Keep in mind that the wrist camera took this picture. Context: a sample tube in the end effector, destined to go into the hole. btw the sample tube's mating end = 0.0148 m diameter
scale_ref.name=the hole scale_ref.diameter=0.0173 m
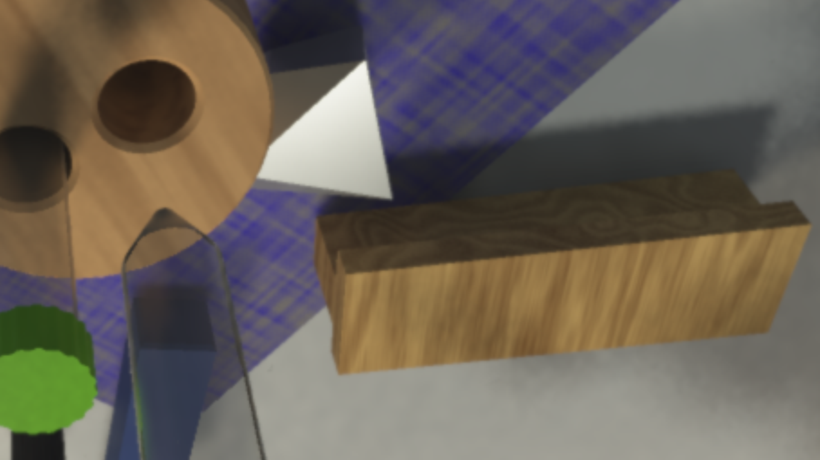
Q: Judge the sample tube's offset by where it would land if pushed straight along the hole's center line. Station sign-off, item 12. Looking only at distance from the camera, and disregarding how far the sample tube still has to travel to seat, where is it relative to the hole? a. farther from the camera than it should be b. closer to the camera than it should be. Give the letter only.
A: b

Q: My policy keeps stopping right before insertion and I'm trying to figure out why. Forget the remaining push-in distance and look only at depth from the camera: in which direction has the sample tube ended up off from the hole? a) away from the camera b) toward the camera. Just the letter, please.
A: b

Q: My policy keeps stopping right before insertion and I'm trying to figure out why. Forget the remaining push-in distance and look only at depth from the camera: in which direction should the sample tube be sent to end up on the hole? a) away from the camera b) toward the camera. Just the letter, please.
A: a

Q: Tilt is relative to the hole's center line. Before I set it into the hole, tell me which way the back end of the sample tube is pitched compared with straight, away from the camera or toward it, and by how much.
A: Toward the camera by 3.8°

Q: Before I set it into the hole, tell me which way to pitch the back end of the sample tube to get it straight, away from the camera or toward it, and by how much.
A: Away from the camera by 3.8°
